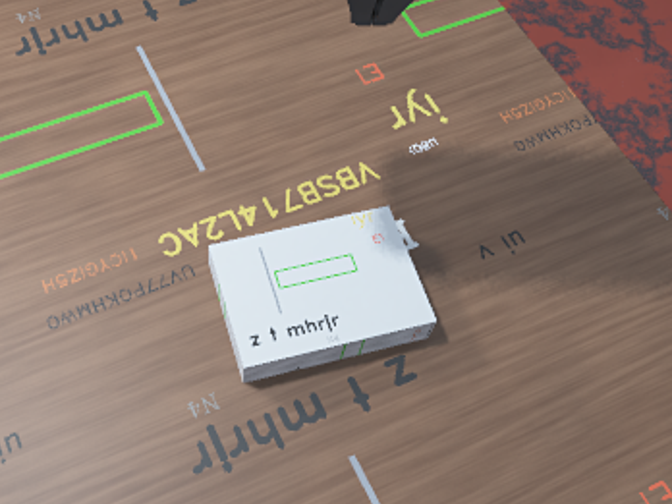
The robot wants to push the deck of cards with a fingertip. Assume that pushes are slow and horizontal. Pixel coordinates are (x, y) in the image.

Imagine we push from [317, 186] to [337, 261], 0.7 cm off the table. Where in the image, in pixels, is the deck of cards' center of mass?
[318, 291]

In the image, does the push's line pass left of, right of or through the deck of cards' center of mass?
Right of it

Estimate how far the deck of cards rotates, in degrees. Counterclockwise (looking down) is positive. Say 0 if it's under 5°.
-19
